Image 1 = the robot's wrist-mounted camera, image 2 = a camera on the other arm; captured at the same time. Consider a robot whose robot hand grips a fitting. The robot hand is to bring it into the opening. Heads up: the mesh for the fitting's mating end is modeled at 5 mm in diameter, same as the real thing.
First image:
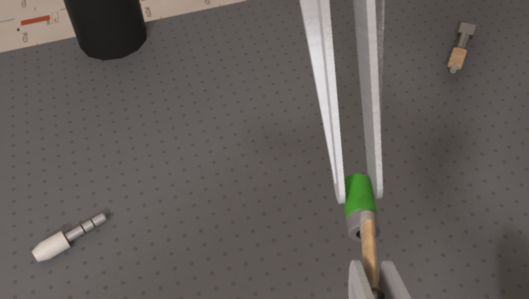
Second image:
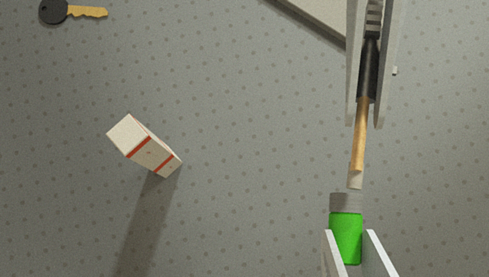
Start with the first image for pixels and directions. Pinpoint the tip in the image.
[366, 214]

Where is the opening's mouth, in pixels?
[364, 233]

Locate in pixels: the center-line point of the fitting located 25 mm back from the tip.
[371, 281]

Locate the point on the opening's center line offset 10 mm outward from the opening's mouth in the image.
[368, 258]

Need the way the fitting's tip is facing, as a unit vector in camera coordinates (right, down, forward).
[0.06, -0.77, 0.64]

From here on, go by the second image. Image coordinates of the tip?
[353, 188]

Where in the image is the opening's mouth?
[346, 193]

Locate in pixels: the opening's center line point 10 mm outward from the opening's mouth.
[347, 164]

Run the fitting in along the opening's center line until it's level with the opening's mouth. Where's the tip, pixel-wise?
[353, 191]

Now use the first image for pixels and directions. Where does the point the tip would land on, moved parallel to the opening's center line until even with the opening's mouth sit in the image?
[366, 212]

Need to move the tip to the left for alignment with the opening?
yes

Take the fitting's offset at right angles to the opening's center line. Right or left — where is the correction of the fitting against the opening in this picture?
Left

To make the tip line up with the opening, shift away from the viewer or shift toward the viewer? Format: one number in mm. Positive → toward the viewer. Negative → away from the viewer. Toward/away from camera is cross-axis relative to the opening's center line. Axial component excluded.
-13

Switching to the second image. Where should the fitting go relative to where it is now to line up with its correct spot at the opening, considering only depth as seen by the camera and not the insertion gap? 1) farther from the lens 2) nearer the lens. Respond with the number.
1

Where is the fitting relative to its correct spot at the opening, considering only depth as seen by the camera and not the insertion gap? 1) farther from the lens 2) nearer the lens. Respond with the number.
2
